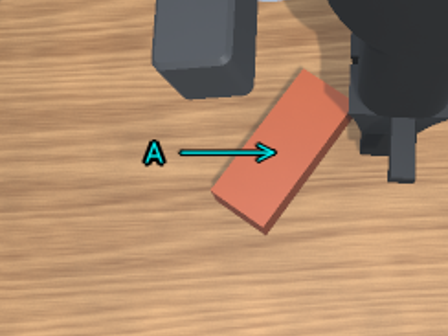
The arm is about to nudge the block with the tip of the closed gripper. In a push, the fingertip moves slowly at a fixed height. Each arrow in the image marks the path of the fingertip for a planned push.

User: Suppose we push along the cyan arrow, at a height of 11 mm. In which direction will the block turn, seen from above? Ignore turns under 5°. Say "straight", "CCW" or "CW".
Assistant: CCW
